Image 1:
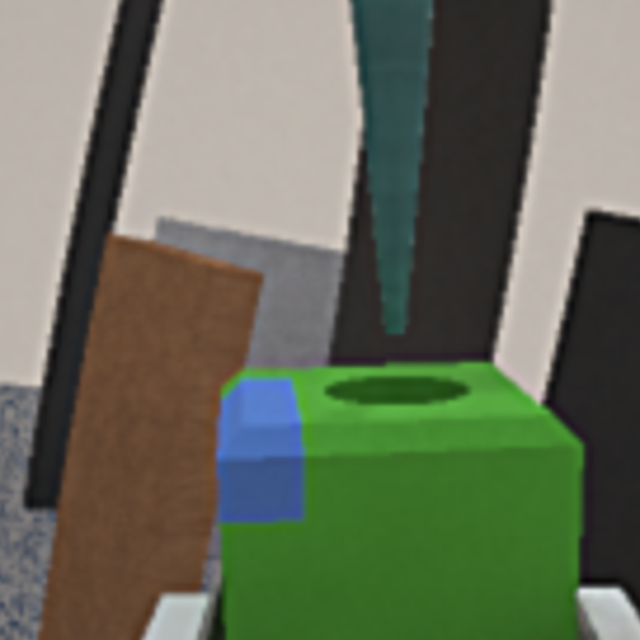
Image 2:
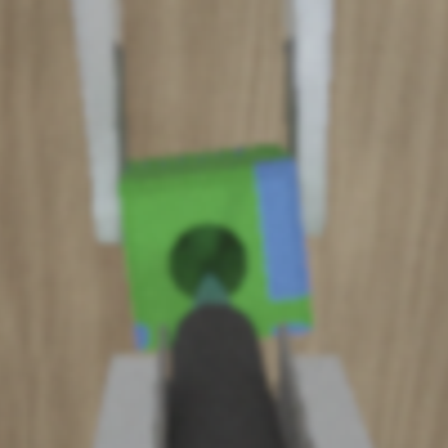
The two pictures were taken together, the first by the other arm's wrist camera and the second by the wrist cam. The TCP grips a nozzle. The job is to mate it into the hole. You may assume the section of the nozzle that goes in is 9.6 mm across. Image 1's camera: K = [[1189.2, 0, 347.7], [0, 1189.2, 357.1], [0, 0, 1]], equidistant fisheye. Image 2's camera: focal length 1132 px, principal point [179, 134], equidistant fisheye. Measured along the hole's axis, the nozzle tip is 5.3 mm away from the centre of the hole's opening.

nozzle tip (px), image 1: [395, 332]
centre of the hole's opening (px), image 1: [397, 389]
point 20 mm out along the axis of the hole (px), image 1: [394, 183]
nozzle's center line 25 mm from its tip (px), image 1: [392, 76]
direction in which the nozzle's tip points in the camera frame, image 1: [0.02, 0.98, 0.17]
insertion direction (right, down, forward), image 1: [0.02, 0.98, 0.17]
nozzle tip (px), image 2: [209, 280]
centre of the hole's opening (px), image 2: [208, 263]
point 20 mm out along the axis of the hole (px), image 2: [210, 287]
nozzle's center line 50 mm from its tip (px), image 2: [217, 362]
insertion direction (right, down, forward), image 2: [0.01, -0.08, 1.00]
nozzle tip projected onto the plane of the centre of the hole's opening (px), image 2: [209, 274]
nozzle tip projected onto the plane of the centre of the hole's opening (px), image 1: [395, 385]
